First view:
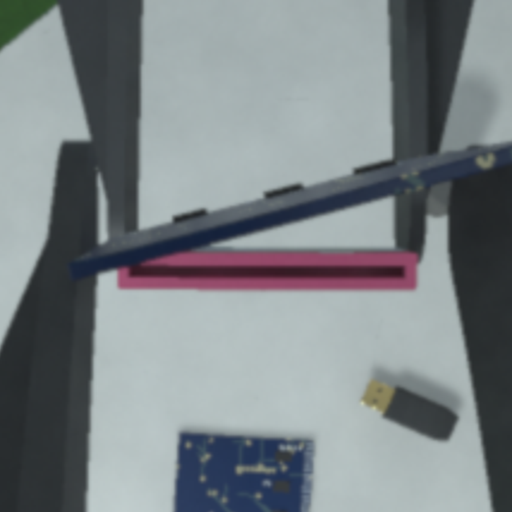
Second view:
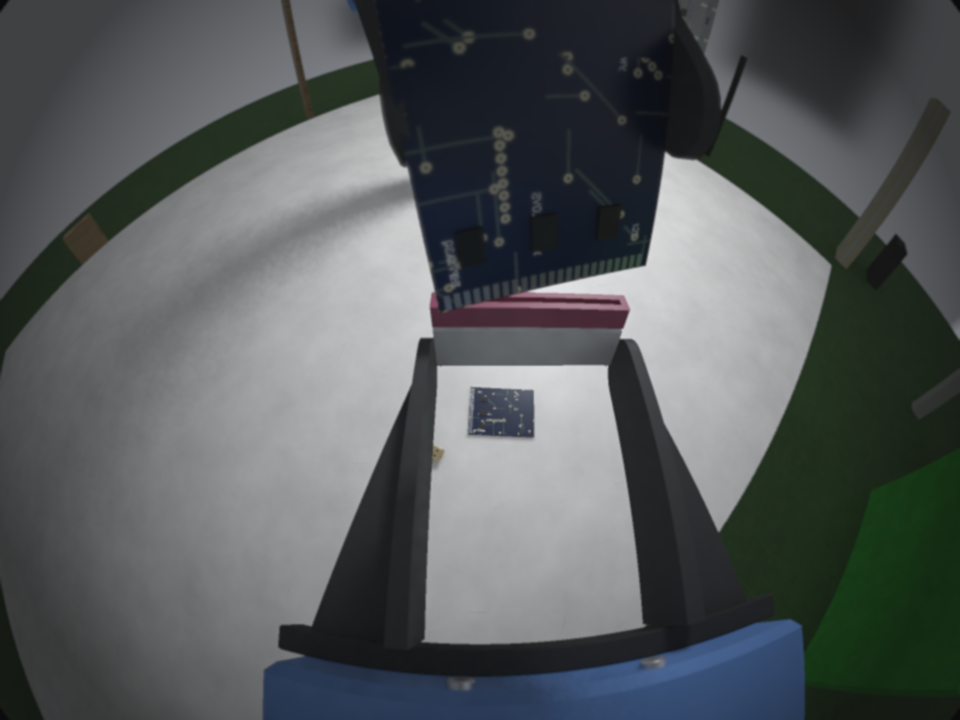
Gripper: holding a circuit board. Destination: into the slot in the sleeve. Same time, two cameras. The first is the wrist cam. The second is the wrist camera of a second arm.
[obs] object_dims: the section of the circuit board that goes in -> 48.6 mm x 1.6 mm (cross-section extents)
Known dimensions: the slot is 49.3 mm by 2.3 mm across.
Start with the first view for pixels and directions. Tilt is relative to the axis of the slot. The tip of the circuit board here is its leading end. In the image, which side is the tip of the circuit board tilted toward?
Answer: Left
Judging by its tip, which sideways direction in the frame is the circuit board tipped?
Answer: Left
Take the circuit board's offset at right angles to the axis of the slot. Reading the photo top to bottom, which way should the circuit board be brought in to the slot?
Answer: Toward the bottom
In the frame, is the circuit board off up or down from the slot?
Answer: up
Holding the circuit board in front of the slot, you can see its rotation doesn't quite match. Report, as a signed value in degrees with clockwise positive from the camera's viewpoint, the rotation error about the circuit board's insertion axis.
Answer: -15 degrees
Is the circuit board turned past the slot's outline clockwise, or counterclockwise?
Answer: counterclockwise
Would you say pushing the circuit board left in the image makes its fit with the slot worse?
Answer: Yes
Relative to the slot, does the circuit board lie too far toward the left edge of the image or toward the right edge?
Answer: It lies too far toward the left edge.
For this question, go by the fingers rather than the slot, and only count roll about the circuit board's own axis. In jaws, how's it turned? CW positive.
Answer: -15°
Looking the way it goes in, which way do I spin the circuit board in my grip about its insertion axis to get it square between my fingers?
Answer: Clockwise
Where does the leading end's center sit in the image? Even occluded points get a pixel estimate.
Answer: (260, 203)
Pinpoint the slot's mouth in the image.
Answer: (267, 272)
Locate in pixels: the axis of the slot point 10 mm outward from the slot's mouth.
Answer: (267, 277)
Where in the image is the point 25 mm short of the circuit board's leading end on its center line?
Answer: (279, 203)
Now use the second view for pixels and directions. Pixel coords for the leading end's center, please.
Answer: (551, 284)
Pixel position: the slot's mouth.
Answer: (532, 299)
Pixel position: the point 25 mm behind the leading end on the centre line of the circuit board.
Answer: (552, 172)
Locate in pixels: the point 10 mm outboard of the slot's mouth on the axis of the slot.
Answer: (536, 268)
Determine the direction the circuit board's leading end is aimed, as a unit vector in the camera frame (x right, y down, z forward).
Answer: [0.10, 0.66, 0.75]
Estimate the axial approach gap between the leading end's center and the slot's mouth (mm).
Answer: 14.2
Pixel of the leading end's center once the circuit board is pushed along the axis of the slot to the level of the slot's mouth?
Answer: (543, 332)
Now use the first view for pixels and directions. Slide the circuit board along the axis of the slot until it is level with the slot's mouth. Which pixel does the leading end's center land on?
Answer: (260, 203)
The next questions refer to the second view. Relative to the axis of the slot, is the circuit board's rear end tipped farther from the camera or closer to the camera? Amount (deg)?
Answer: 1° closer
